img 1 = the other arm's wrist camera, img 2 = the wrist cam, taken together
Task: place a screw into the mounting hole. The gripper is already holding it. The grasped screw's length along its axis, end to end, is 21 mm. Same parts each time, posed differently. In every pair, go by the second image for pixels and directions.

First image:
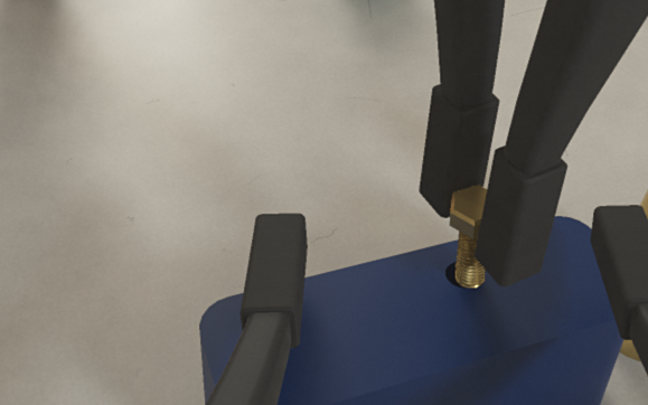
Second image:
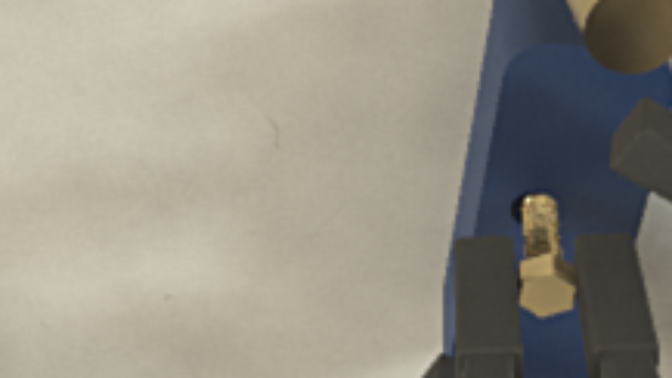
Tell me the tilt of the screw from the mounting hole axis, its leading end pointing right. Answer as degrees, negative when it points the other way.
+1

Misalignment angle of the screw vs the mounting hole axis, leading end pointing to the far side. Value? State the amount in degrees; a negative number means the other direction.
-4

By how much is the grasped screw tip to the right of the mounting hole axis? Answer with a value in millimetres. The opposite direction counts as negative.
+2

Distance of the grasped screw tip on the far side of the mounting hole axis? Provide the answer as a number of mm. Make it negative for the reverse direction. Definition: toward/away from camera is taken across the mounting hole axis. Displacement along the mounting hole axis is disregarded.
-1

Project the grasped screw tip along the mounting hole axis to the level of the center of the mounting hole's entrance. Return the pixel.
(539, 206)

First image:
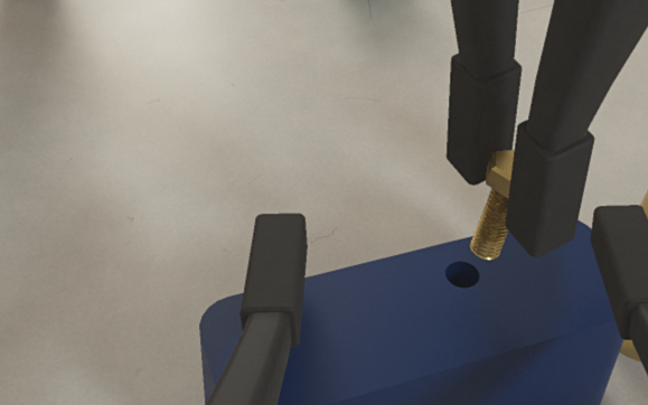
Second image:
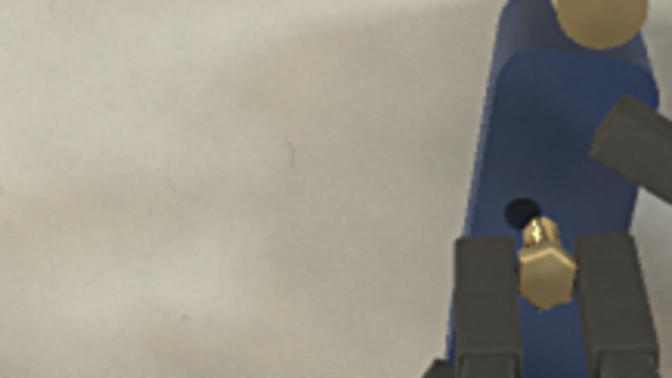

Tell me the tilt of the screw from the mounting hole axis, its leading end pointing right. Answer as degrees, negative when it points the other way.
-1

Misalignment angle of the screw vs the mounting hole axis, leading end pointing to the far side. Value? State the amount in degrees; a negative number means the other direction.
+10

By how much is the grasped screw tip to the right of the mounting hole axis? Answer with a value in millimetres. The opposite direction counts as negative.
+3

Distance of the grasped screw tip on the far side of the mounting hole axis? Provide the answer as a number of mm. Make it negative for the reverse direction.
-1

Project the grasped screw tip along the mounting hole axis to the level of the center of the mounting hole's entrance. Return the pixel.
(540, 207)

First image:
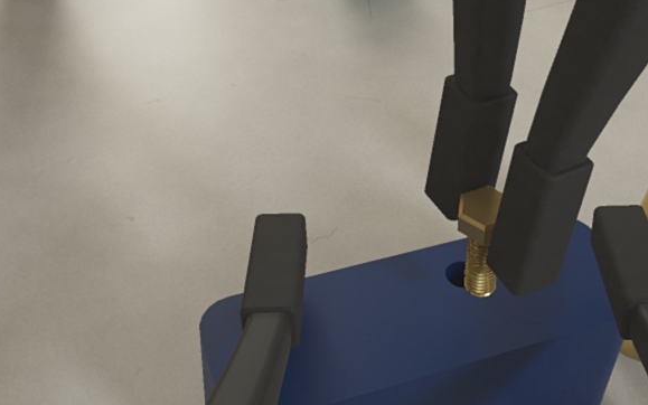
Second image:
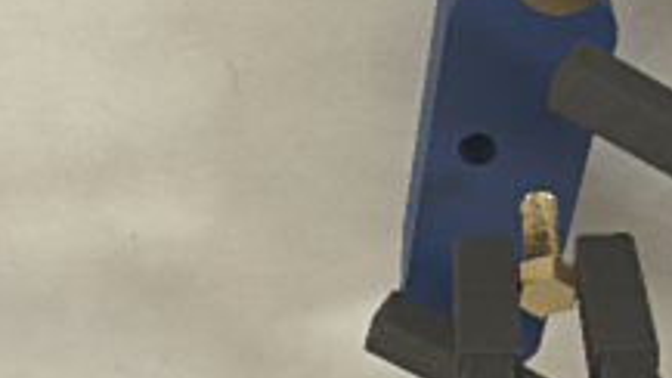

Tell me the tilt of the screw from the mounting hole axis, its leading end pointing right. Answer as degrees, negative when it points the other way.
+1

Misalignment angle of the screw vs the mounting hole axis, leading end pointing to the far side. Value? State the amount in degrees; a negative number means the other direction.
-5

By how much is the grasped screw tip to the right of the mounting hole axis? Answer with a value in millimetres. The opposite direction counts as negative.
+10

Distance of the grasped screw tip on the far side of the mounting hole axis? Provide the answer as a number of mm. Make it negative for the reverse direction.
+5

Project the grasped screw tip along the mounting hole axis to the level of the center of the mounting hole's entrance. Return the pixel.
(535, 169)
